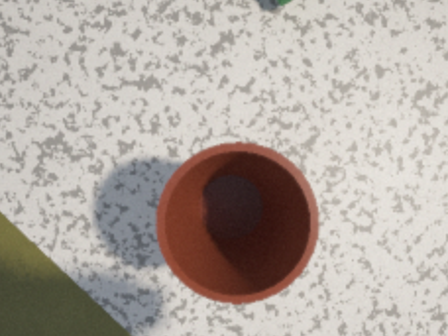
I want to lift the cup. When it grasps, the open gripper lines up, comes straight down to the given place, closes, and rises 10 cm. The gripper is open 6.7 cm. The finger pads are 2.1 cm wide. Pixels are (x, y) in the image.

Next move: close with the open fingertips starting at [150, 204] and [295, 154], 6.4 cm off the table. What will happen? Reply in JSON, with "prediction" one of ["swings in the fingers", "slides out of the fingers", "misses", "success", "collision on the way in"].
{"prediction": "success"}
